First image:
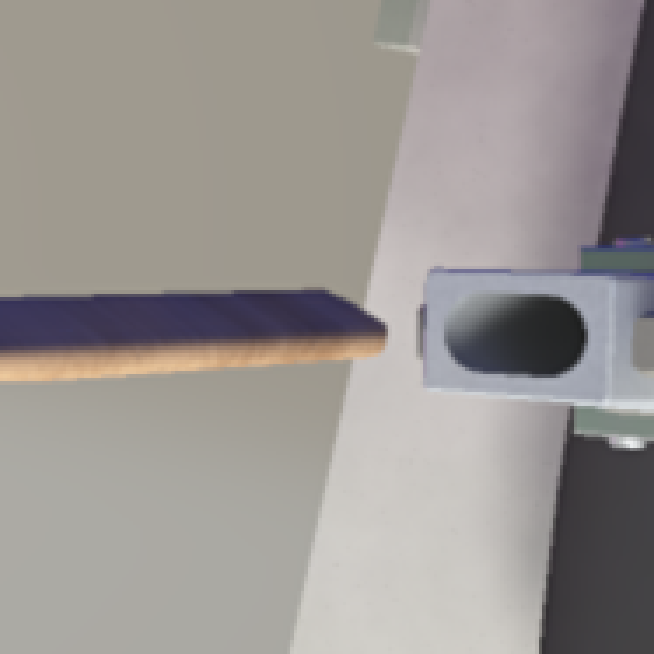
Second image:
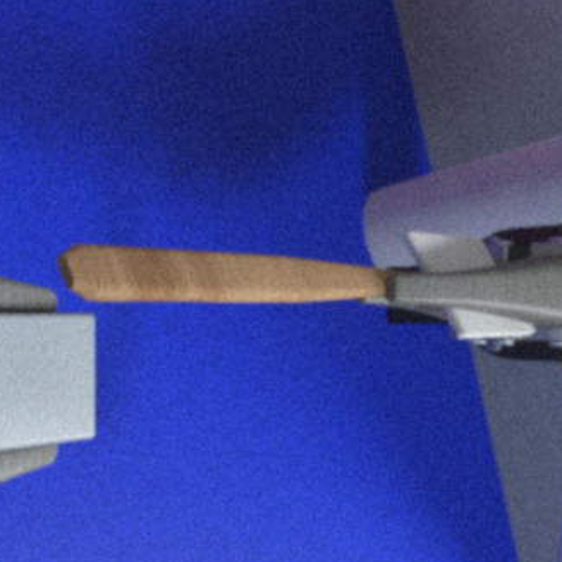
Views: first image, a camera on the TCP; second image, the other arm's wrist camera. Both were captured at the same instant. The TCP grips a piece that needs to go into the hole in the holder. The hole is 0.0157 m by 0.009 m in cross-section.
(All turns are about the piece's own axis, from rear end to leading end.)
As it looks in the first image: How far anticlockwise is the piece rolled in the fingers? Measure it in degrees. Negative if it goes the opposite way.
-29
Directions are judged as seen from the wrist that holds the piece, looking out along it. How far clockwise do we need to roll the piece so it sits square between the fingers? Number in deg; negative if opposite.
-29
